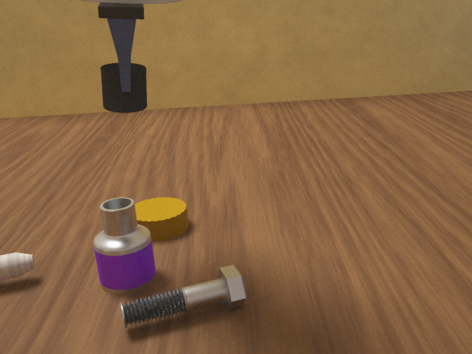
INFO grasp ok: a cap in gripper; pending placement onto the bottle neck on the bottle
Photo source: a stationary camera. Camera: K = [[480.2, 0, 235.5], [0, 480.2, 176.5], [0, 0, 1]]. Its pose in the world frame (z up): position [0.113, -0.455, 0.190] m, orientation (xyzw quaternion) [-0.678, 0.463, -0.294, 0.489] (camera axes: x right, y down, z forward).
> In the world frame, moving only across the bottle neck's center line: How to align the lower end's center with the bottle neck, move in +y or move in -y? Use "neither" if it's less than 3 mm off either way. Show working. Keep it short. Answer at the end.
Move right ≈ -14.4 mm, along [0.62, -0.78, 0.00]
Move away from the camera ≈ 1.1 mm, along [0.78, 0.62, 0.00]
y: -14.4 × -0.78 + 1.1 × 0.62 = 11.9 mm
Answer: +y
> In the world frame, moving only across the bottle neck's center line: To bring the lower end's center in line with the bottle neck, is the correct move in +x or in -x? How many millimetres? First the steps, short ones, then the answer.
Move right ≈ -14.4 mm, along [0.62, -0.78, 0.00]
Move away from the camera ≈ 1.1 mm, along [0.78, 0.62, 0.00]
x: -14.4 × 0.62 + 1.1 × 0.78 = -8.1 mm
Answer: 8.1 mm -x
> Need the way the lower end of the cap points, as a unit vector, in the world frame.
[0.04, 0.14, -0.99]
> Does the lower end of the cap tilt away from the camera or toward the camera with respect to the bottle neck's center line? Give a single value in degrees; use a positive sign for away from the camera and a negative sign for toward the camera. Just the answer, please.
7
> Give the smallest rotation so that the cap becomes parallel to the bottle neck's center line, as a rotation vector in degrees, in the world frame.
[-8, 2, 0]
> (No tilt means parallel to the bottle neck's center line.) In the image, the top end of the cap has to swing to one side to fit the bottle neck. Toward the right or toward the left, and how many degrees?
Toward the left, 5°
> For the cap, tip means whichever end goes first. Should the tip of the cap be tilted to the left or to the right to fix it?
The tip should be tilted to the right.
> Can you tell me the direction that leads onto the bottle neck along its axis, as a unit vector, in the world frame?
[0.00, 0.00, -1.00]
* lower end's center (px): (125, 106)
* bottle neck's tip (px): (117, 203)
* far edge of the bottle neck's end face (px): (116, 197)
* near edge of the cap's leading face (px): (126, 113)
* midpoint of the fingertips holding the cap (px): (126, 83)
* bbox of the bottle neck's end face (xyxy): [100, 197, 133, 210]
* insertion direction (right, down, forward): [0.05, 0.94, 0.35]
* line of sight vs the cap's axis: 72°
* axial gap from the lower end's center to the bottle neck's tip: 67.2 mm
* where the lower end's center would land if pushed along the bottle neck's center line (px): (138, 201)
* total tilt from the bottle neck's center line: 8°
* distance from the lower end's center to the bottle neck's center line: 14.5 mm
